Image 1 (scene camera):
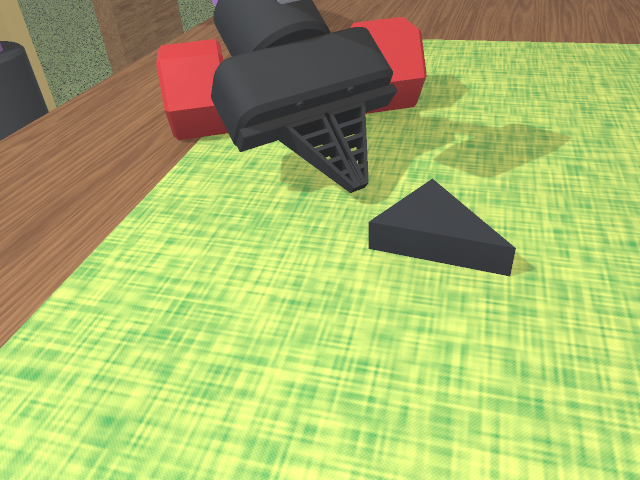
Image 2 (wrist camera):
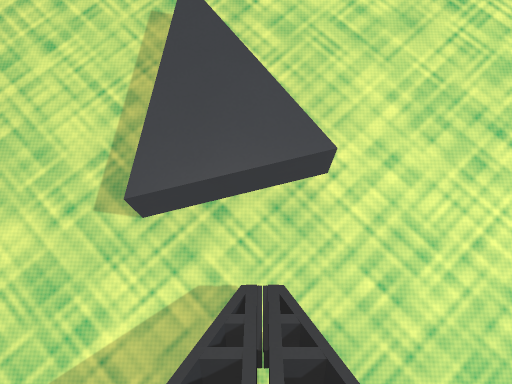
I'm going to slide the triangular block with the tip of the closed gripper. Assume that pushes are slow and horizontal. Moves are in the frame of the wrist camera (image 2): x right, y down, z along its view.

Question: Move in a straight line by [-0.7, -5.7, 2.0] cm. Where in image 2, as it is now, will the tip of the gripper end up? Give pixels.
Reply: [236, 81]

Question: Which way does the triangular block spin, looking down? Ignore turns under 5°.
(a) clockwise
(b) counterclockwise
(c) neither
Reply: b
